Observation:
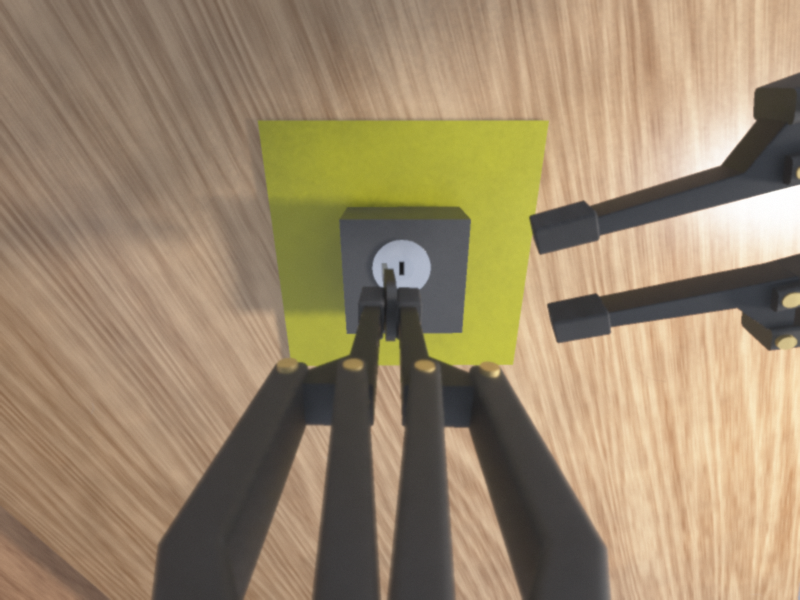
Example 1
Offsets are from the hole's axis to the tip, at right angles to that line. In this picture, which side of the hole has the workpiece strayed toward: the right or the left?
It has strayed toward the left.
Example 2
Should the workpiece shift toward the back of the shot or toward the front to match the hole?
Toward the back
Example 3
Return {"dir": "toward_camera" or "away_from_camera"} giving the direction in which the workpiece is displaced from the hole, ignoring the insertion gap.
{"dir": "toward_camera"}
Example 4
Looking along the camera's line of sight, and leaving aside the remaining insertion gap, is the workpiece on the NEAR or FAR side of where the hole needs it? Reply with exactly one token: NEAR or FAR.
NEAR
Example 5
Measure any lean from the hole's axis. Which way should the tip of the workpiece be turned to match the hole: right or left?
Right
